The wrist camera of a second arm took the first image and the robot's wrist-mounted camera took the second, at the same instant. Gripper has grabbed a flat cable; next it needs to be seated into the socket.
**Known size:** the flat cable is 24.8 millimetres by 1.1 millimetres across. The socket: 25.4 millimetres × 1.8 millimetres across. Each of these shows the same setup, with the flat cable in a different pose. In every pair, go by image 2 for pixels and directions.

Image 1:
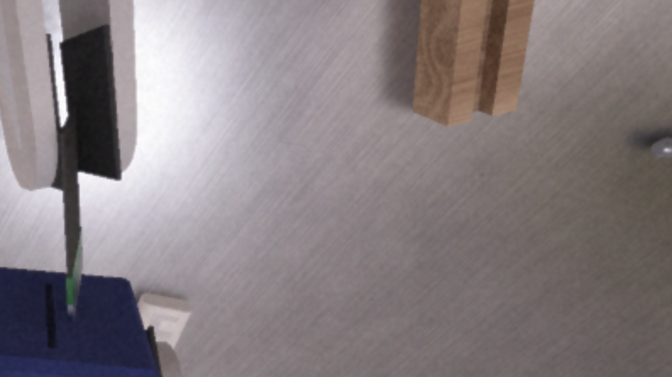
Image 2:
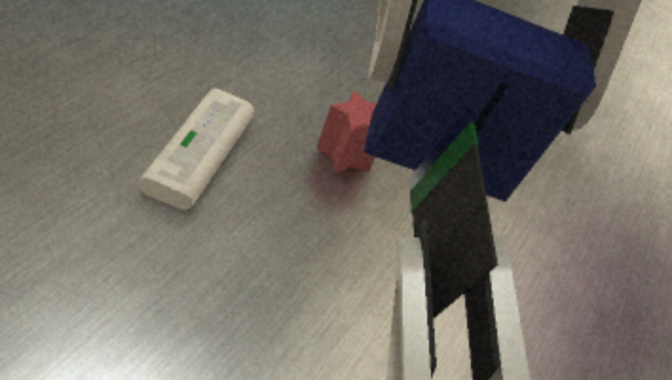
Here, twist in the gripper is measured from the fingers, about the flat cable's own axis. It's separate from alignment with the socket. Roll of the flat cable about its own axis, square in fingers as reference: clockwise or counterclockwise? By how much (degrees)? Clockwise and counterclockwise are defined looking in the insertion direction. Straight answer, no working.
Clockwise, 26.7 degrees
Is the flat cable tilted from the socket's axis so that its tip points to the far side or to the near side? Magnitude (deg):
Near side, 3.9 degrees
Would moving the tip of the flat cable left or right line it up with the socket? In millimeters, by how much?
Right, 7.9 mm
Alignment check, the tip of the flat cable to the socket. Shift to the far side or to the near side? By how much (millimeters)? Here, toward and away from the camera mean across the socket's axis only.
Near side, 5.1 mm
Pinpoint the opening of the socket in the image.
(477, 127)

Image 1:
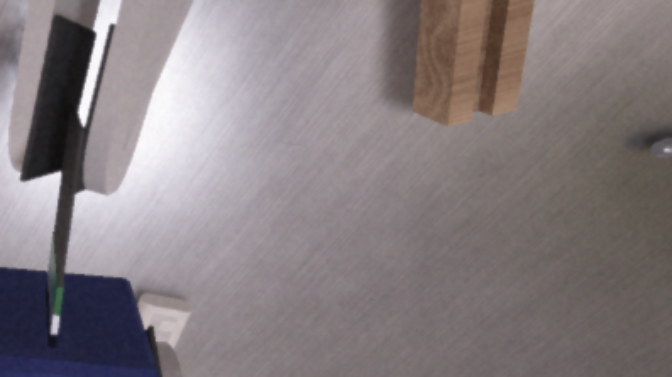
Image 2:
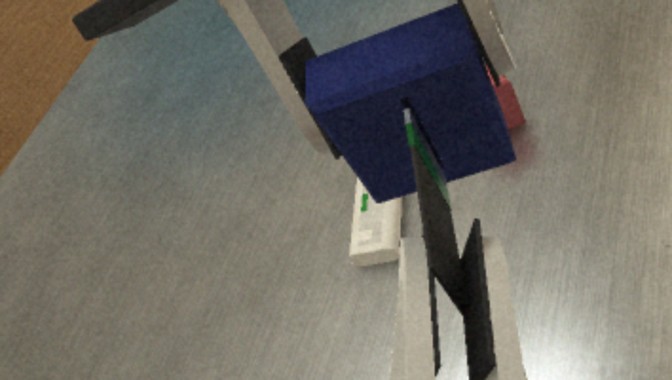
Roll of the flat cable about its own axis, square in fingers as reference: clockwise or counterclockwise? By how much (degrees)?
Counterclockwise, 23.1 degrees
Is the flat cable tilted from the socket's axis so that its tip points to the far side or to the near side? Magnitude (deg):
0.0 degrees
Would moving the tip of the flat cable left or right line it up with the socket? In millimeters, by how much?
Left, 0.1 mm
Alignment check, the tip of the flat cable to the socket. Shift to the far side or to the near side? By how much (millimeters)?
Far side, 0.2 mm
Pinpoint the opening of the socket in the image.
(423, 136)

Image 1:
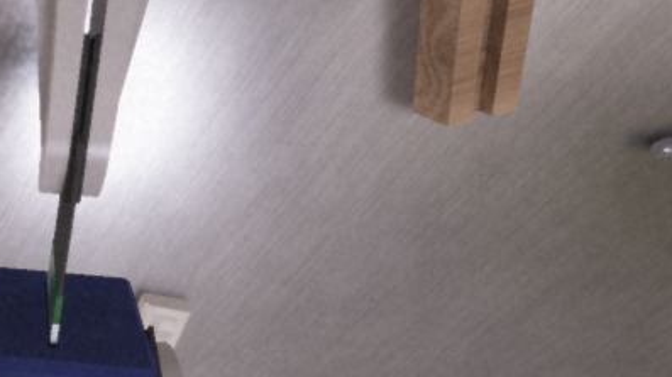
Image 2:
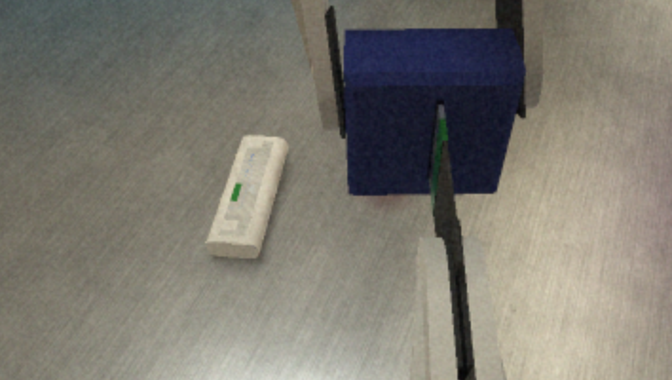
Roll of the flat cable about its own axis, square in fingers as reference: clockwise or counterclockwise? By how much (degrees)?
0.0 degrees
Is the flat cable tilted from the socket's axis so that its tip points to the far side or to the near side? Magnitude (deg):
0.0 degrees
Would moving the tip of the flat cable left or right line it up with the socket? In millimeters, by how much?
0.0 mm
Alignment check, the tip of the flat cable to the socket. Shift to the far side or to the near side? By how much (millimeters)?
0.0 mm
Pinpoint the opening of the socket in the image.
(435, 142)

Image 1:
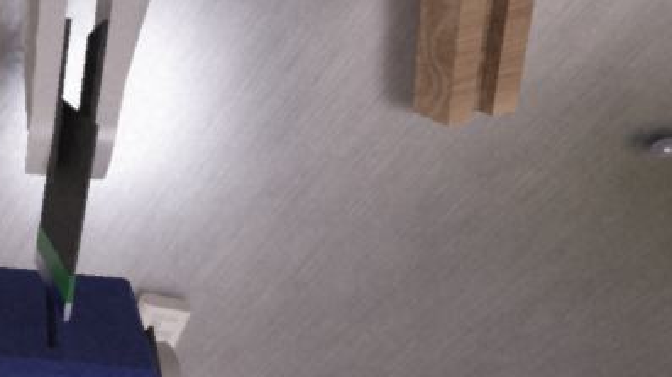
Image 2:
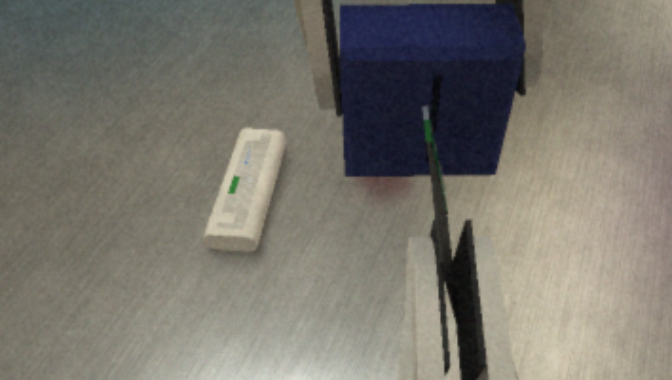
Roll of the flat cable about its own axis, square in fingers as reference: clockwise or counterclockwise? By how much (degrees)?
Counterclockwise, 13.1 degrees
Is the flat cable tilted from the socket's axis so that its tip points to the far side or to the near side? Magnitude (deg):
0.0 degrees
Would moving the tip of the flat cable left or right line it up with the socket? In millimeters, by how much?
Right, 0.5 mm
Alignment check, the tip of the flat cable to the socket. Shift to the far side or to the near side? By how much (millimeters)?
Near side, 5.1 mm
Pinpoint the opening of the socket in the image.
(433, 121)

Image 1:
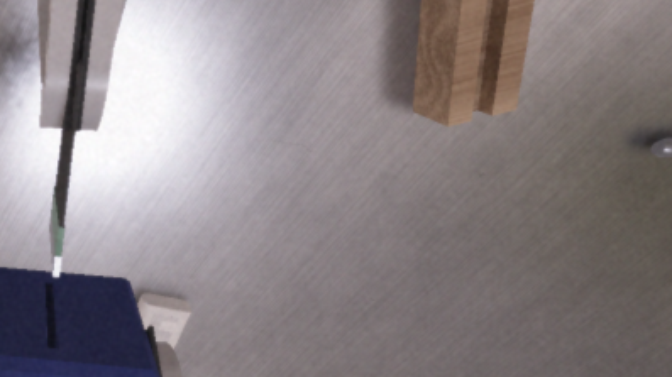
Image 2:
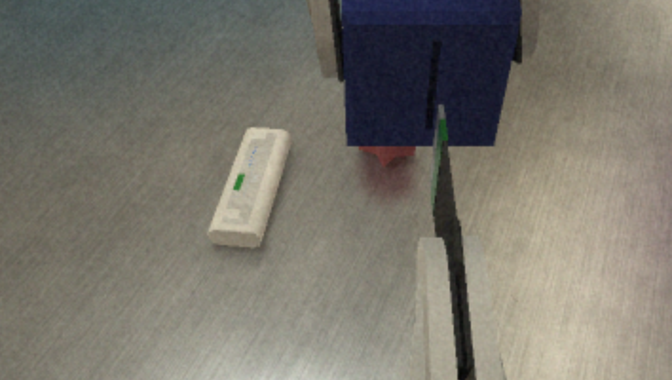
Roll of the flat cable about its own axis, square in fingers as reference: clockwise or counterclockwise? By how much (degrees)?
0.0 degrees
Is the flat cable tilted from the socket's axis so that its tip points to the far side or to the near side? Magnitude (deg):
Near side, 1.6 degrees
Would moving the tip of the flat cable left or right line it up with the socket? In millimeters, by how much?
Right, 0.6 mm
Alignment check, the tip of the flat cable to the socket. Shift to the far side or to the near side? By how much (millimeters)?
Near side, 7.3 mm
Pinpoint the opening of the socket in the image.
(432, 88)
